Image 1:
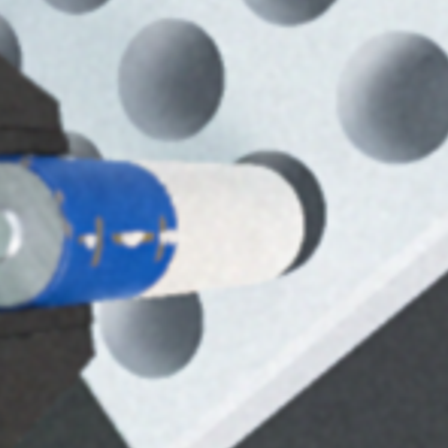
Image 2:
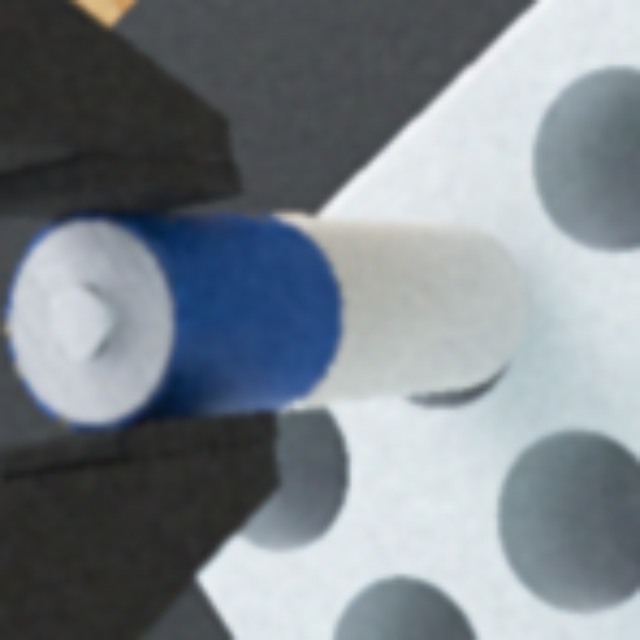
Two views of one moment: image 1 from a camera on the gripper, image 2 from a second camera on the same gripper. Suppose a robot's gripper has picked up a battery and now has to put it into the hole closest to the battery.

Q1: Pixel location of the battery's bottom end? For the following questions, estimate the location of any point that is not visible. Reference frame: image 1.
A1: [250, 224]

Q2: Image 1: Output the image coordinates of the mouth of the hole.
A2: [268, 213]

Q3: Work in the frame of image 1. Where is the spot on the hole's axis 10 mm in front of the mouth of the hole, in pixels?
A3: [230, 215]

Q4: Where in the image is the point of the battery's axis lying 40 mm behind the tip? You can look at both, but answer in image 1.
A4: [64, 231]

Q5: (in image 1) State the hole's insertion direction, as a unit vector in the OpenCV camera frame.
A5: [0.45, -0.04, 0.89]

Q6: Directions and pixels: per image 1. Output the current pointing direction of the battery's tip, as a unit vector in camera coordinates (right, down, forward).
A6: [0.46, -0.03, 0.89]

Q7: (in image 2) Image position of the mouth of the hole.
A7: [438, 320]

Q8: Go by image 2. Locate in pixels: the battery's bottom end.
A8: [454, 305]

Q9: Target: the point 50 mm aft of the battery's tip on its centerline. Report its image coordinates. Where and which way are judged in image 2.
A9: [89, 322]

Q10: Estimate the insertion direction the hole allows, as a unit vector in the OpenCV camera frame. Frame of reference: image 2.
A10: [0.46, -0.01, 0.89]

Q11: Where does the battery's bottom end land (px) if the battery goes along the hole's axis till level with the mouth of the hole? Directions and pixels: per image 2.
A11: [459, 305]

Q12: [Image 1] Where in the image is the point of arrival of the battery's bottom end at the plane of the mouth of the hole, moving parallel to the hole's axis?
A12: [253, 224]

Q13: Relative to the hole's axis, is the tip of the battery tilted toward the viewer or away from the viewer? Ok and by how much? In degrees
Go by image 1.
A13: toward, 0.3°

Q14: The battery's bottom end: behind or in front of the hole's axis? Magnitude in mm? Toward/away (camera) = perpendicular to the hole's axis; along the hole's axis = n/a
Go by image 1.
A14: behind, 2.1 mm

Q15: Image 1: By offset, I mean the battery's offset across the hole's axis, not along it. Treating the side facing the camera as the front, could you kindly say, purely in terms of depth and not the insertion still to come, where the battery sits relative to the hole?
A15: Behind it

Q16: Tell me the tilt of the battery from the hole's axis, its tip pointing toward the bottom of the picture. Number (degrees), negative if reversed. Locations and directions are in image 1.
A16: 0.8

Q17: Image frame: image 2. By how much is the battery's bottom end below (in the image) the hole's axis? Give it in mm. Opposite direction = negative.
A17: -1.3

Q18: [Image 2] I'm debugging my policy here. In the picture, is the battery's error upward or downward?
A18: Upward

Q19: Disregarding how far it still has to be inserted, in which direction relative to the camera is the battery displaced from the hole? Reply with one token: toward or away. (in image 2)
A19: toward

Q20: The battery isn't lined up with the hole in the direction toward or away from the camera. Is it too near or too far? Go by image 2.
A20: Too near
